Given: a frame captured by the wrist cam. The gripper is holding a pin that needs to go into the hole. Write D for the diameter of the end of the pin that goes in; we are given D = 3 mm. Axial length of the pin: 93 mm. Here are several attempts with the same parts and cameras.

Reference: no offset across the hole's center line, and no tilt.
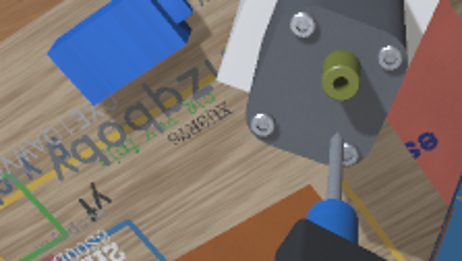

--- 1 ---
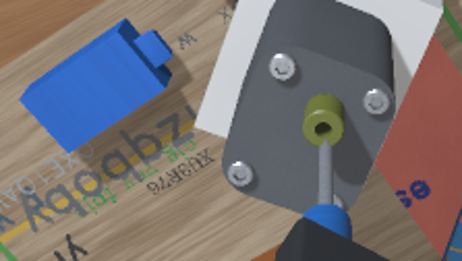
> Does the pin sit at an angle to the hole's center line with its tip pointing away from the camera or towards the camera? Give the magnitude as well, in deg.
towards, 1°

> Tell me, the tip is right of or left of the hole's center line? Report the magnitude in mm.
right, 0.8 mm

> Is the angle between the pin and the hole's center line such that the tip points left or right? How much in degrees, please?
left, 2°

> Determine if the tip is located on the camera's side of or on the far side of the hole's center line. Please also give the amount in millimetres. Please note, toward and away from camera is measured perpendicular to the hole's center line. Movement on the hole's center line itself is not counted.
far side, 0.5 mm
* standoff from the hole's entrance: 4.2 mm

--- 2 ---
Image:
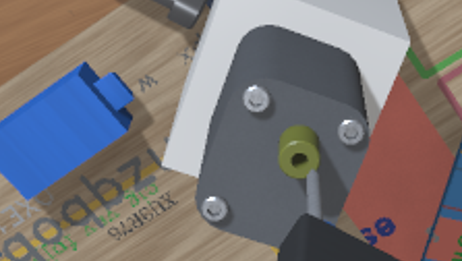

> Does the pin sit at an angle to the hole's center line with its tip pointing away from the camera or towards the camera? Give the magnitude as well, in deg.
away, 2°

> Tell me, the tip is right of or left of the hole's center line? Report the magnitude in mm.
right, 2.9 mm

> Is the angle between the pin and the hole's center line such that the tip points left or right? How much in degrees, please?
left, 1°

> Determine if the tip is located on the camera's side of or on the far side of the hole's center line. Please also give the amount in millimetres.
far side, 1.9 mm
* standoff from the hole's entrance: 0.9 mm

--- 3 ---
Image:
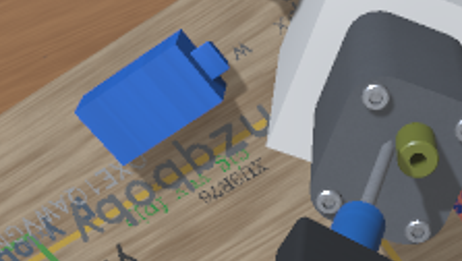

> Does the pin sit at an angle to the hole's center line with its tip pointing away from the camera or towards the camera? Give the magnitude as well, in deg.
away, 2°

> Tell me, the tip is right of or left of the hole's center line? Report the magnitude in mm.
left, 5.4 mm

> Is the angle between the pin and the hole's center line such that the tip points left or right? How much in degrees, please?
right, 11°

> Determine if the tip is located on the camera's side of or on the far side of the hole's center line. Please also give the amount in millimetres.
camera's side, 6.0 mm
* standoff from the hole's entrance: 0.7 mm

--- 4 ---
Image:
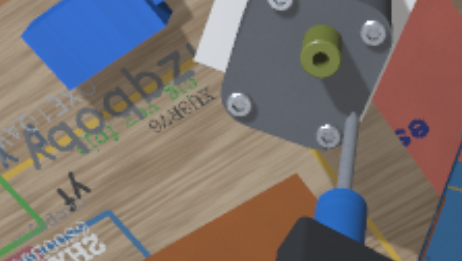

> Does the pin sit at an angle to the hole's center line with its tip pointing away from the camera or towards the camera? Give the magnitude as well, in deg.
towards, 4°

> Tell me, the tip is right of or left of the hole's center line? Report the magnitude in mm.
right, 8.0 mm

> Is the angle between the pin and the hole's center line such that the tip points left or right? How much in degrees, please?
right, 2°

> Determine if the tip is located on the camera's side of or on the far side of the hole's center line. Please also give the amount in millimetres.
far side, 5.1 mm
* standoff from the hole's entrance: 14.7 mm

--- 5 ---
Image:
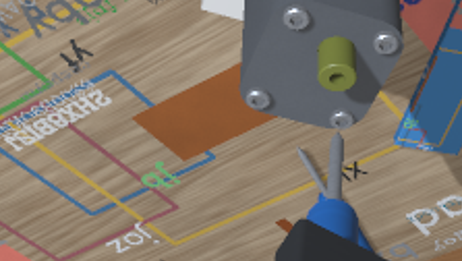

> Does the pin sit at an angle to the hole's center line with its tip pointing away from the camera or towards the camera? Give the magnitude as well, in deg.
away, 21°

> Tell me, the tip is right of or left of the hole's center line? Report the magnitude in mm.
left, 0.2 mm

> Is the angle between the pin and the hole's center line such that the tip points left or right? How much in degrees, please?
right, 2°

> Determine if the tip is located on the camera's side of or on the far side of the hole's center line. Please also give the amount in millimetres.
camera's side, 7.1 mm
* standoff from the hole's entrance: 23.4 mm

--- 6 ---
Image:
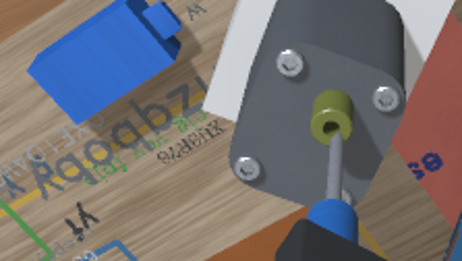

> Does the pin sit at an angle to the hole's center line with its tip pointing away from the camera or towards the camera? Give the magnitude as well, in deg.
away, 2°

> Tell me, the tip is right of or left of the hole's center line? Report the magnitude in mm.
right, 1.5 mm

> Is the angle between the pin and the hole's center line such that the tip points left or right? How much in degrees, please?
left, 1°

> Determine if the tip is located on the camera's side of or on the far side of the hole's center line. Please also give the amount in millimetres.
far side, 0.7 mm
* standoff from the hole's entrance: 0.2 mm

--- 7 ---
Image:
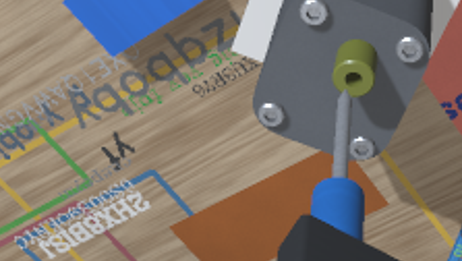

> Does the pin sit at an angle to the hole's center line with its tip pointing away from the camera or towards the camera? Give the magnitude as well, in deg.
towards, 2°

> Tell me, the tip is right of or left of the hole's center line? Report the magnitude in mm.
left, 1.3 mm

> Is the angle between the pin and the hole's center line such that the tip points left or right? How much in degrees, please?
left, 3°

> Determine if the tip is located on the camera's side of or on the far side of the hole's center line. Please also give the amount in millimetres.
camera's side, 0.4 mm
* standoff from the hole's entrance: 5.2 mm
